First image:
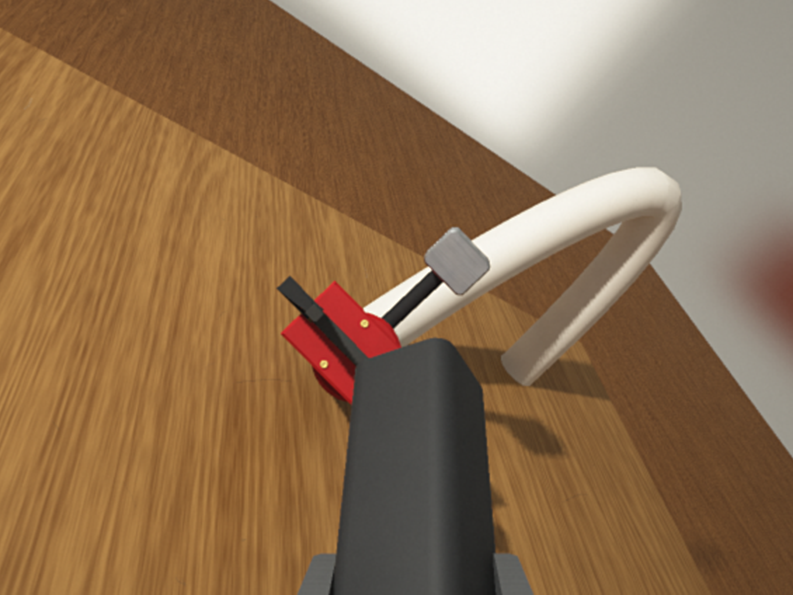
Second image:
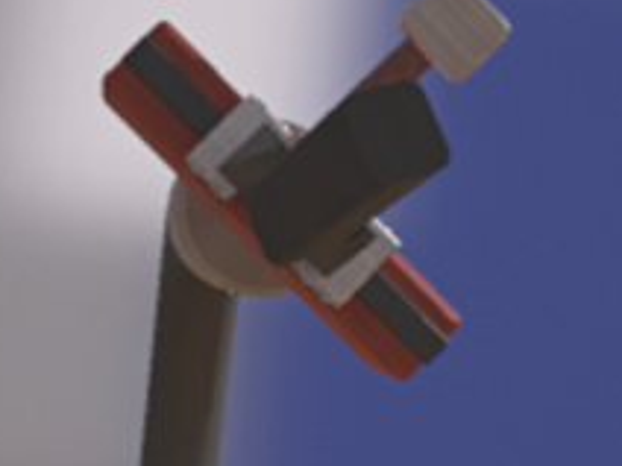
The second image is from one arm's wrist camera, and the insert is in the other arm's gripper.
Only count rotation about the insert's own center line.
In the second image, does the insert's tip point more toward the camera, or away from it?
toward

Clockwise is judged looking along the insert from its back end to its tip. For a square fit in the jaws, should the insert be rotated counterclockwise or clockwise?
clockwise

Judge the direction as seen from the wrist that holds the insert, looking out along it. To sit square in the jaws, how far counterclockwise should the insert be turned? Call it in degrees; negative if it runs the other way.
-26

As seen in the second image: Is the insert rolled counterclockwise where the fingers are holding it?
no

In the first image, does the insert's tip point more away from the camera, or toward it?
away
